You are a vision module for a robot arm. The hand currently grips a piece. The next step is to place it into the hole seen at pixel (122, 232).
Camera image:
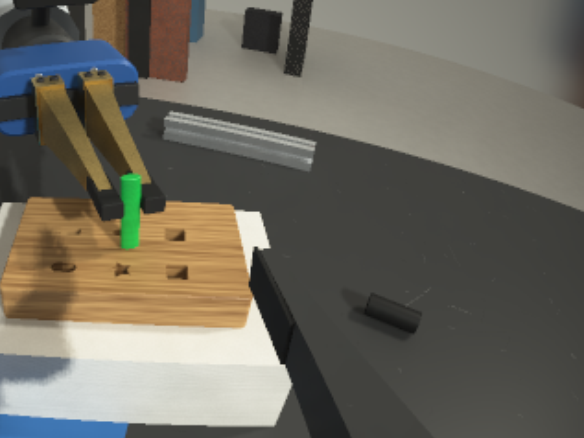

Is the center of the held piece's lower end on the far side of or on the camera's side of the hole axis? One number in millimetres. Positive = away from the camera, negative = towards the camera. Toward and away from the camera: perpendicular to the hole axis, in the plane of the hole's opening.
-11.5

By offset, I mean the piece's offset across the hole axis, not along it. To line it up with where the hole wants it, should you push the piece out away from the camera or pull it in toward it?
Push out

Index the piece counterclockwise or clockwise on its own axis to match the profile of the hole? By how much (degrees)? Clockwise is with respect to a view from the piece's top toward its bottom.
Unclear from this view: somewhere between 32.0° clockwise and 8.0° counterclockwise. A closer look or another angle would help.

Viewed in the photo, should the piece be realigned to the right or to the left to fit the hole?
Left

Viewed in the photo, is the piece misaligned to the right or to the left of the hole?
Right

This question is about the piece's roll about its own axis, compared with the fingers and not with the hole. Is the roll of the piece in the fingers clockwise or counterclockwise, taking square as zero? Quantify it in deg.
Unclear from this view: somewhere between 36.0° clockwise and 4.0° counterclockwise. I'd look again from closer, or from another side.

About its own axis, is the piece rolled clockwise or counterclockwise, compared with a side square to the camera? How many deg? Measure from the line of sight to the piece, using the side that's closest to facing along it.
Hard to tell from this view: probably between 8.0° counterclockwise and 48.0° counterclockwise. I'd look again from closer, or from another side.

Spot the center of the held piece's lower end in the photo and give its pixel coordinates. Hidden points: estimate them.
(129, 245)

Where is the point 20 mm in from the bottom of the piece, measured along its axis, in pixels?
(130, 212)

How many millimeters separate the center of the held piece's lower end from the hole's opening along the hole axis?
1.0 mm

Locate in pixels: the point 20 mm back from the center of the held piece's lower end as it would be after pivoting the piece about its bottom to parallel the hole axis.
(130, 209)

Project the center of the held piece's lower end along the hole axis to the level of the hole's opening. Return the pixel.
(129, 247)

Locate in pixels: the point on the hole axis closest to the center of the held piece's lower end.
(122, 230)

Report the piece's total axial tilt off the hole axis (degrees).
5.9
